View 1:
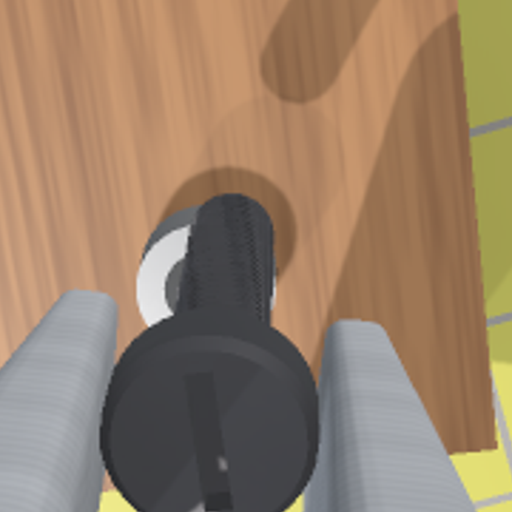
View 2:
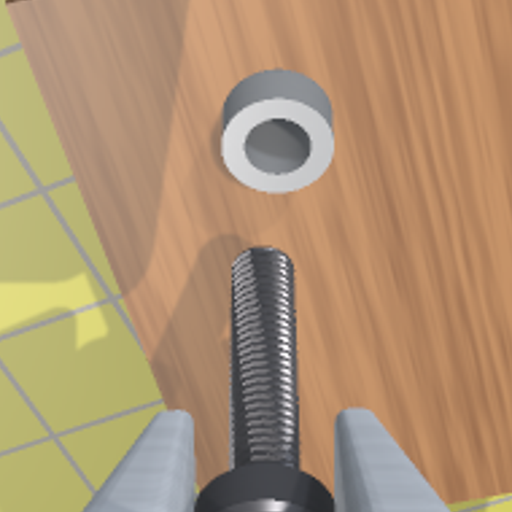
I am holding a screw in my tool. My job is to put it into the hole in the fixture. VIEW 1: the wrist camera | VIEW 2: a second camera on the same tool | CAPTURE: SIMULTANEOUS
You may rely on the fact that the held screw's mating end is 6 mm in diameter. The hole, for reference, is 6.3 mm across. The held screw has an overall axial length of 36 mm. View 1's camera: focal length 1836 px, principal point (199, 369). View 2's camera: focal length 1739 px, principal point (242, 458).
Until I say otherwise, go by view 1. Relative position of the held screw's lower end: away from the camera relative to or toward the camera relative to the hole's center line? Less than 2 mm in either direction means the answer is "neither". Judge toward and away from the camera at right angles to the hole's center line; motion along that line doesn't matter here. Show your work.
View 1: tip at (232, 232), hole at (205, 291)
View 2: tip at (262, 269), hole at (277, 146)
Let g be the gap along the axis, d the offset away from view 1's camera, and s the offset to the right in view 1
s ≈ 1.3 mm
In view 1 it looks -4.3 mm out along the axis: 0.34 g + 0.94 d - 0.01 s = -4.3
In view 2 it looks 11.2 mm out along the axis: 0.57 g - 0.82 d - 0.03 s = 11.2
Solving: g = 8.7 mm, d = -7.7 mm
So: toward
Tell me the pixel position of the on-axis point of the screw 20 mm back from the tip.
(220, 334)
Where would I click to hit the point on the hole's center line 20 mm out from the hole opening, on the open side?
(191, 393)
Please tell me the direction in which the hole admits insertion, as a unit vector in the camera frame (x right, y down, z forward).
[0.05, -0.37, 0.93]
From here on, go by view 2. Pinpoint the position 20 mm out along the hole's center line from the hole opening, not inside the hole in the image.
(280, 283)
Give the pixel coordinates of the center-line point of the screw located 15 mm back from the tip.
(263, 378)
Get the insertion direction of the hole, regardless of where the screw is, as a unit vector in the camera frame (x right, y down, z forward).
[0.00, -0.70, 0.71]
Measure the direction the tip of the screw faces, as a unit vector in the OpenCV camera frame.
[0.00, -0.70, 0.71]
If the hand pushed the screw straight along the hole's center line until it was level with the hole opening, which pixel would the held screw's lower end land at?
(262, 212)
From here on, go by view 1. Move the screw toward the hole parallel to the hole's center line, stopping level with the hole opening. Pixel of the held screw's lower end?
(236, 196)
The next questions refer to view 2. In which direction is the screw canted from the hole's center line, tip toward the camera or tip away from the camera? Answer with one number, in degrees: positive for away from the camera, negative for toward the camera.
0
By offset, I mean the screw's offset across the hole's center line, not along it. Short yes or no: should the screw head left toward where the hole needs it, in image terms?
No
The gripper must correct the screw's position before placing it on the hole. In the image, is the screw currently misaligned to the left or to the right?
To the left
